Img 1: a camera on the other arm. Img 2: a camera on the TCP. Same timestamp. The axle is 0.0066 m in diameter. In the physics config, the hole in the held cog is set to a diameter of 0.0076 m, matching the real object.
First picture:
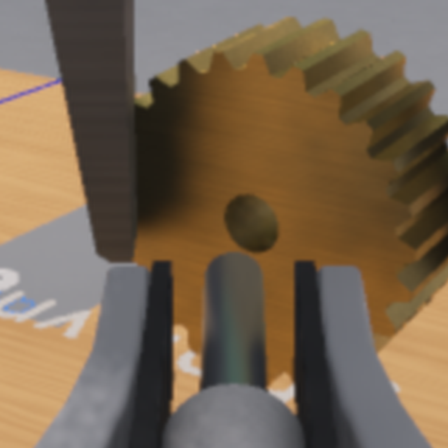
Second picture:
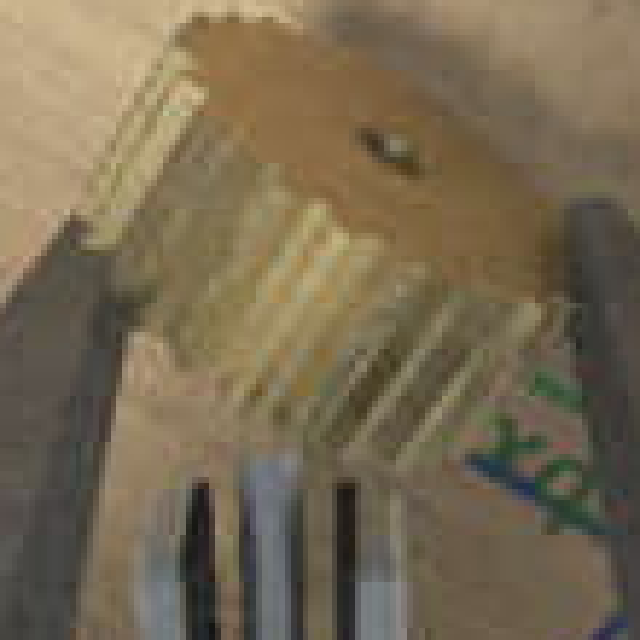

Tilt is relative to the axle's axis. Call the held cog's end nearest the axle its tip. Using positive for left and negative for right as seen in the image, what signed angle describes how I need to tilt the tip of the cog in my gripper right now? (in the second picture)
-30°

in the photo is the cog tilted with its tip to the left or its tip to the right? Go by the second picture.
left

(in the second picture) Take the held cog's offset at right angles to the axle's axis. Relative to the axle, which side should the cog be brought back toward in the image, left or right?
Left

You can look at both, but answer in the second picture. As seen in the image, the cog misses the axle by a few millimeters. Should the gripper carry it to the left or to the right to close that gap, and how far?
To the left, 2.1 mm
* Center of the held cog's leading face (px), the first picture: [251, 223]
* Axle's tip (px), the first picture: [233, 278]
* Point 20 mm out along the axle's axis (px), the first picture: [233, 207]
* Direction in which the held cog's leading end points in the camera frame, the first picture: [-0.50, 0.26, -0.82]
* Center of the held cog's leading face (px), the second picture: [288, 309]
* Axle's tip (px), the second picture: [268, 437]
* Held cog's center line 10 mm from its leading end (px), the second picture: [343, 223]
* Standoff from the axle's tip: 14.2 mm
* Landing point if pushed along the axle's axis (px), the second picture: [290, 440]
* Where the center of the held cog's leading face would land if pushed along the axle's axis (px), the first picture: [252, 275]

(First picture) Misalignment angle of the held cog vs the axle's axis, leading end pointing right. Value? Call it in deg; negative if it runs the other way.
-30

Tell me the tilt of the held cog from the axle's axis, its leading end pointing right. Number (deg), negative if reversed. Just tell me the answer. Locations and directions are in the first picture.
-30

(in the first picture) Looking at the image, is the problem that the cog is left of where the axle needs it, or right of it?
It's right of it.
